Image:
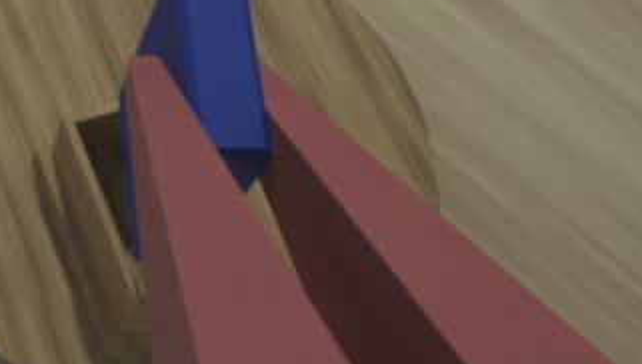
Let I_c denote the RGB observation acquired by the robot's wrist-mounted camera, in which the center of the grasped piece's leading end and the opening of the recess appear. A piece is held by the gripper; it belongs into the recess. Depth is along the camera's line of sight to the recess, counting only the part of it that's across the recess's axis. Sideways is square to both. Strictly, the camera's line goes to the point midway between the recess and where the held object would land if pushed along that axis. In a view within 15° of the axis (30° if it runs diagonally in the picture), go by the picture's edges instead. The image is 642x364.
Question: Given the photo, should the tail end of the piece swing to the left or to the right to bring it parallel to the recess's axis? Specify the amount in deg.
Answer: 1° left
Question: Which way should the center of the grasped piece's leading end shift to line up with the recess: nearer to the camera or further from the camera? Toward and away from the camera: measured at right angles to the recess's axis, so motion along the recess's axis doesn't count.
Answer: Further
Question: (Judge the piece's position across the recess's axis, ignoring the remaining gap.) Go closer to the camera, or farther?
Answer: Farther.
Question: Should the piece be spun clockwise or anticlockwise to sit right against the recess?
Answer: anticlockwise
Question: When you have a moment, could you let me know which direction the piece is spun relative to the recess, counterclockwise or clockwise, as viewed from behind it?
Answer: Clockwise
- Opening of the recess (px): [144, 194]
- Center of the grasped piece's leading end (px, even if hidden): [153, 178]
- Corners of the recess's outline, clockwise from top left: [73, 122], [146, 102], [220, 272], [142, 295]
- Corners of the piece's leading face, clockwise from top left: [123, 104], [168, 104], [186, 256], [138, 256]
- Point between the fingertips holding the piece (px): [188, 68]
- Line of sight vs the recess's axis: 23°
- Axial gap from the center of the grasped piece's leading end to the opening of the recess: 0.0105 m
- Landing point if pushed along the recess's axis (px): [141, 204]
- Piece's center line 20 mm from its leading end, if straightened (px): [182, 119]
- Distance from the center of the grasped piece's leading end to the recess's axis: 0.0016 m
